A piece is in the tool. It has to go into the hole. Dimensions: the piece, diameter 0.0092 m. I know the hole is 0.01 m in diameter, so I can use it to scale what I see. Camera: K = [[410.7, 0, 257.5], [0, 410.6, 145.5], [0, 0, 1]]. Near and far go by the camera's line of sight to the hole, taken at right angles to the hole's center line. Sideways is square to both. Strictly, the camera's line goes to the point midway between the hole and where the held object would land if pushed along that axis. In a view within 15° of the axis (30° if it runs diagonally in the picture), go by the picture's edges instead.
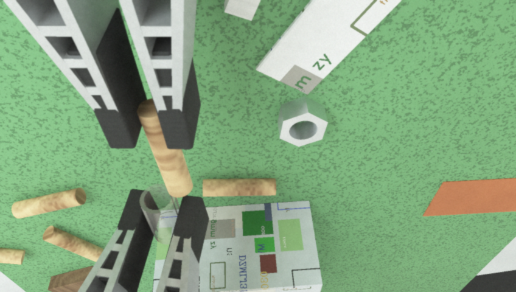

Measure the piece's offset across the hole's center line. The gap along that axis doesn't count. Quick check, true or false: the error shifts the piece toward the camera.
False
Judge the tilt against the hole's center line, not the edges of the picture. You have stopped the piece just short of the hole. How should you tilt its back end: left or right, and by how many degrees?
Right, 1.8°
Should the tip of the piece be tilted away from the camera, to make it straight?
Yes
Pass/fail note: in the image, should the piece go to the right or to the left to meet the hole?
To the left
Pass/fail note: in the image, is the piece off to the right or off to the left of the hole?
Off to the right
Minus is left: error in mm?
8.8 mm
